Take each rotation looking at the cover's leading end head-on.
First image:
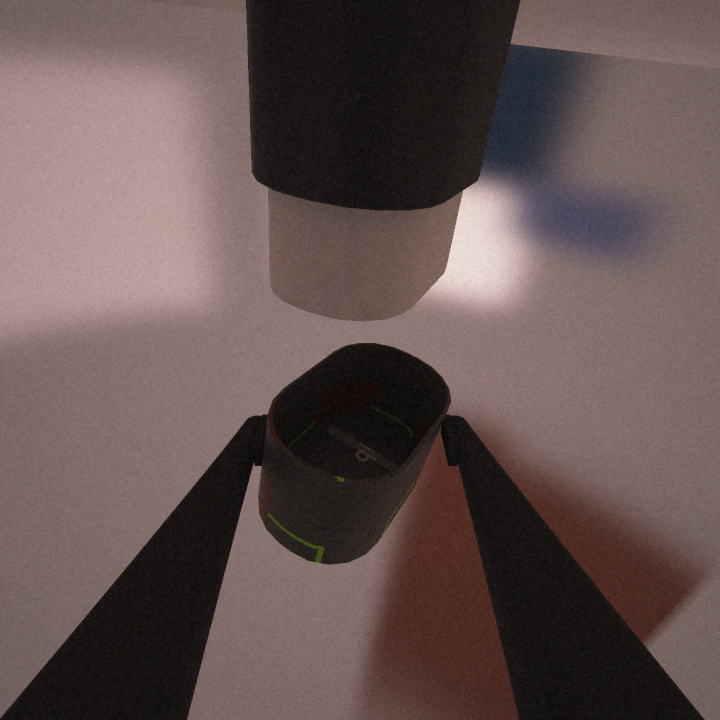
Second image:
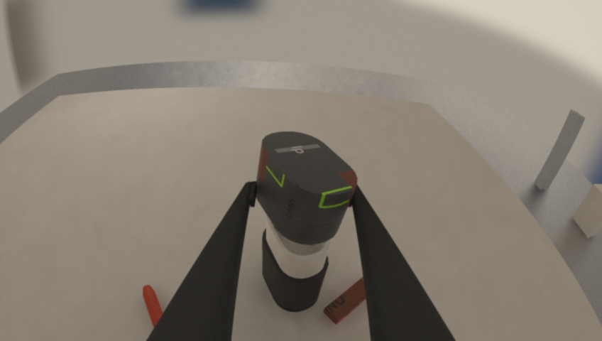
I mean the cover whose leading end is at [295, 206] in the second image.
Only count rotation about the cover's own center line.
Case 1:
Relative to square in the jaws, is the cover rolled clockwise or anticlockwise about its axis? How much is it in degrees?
Clockwise, 31°
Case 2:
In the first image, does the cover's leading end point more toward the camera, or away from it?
Toward
